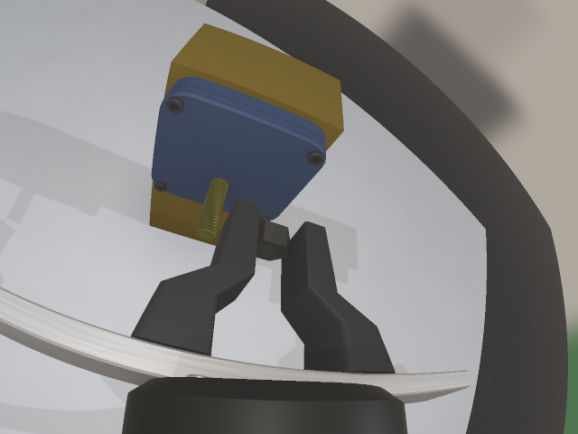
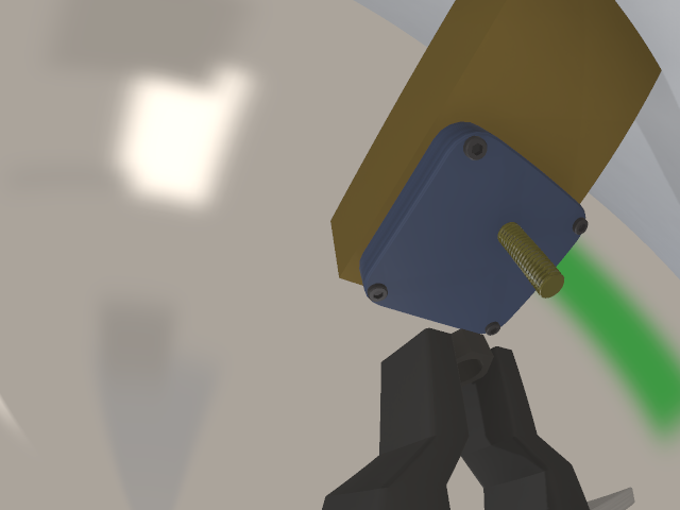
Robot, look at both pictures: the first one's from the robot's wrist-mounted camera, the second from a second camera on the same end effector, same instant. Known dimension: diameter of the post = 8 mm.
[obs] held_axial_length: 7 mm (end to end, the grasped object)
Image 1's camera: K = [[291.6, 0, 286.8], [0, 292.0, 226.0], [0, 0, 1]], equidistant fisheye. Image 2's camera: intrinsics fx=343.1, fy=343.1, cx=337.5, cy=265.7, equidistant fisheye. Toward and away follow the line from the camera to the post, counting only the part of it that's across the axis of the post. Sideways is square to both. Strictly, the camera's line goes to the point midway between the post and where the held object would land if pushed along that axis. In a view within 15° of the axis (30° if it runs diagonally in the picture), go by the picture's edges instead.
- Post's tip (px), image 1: [205, 235]
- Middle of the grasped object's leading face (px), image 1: [269, 231]
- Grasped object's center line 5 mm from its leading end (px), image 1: [267, 245]
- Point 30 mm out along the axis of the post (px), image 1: [188, 312]
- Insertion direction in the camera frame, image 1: [0.09, -0.86, 0.51]
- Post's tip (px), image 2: [552, 287]
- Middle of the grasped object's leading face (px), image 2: [455, 348]
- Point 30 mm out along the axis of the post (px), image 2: [618, 384]
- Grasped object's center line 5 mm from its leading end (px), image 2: [461, 365]
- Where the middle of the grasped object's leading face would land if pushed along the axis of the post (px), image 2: [450, 336]
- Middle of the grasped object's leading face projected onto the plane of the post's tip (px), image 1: [270, 221]

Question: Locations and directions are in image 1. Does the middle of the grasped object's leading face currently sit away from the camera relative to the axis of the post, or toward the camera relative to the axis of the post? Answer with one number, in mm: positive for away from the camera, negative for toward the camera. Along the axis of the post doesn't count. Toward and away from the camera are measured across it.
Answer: -19

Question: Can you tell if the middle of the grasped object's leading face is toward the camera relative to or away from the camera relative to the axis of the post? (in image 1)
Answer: Toward

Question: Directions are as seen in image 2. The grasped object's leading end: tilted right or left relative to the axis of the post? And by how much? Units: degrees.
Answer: 0°
